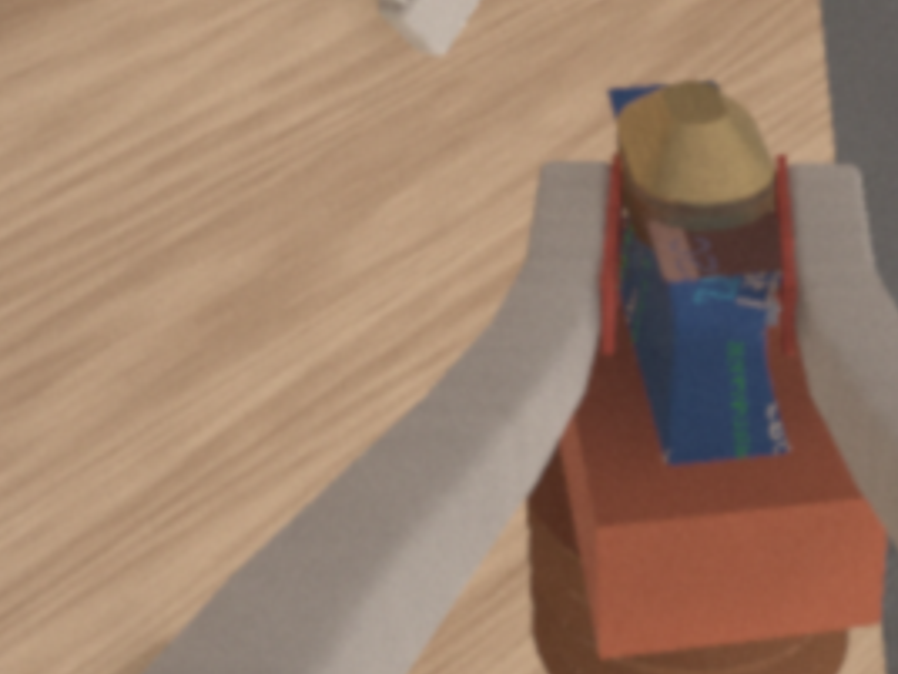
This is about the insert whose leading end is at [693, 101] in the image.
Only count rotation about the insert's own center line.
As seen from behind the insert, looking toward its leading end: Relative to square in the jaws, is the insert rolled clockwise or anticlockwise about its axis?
Clockwise

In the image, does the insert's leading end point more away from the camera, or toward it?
Toward

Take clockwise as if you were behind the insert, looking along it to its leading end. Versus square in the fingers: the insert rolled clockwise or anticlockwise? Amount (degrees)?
Clockwise, 11 degrees

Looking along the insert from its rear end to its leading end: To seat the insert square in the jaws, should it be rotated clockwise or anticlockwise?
Anticlockwise
